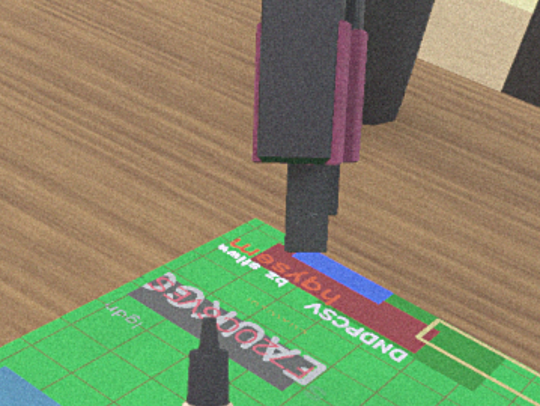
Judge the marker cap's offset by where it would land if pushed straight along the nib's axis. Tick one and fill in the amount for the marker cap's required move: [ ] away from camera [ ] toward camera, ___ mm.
Toward camera, 87 mm
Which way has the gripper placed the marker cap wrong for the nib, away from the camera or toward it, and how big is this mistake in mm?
Away from the camera, 87 mm.
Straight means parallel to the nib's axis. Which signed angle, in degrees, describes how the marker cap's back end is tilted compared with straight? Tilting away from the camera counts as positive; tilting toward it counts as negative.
+6°
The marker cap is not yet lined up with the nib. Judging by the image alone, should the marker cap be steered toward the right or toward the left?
Toward the left
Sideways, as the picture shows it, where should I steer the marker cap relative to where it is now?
Further left
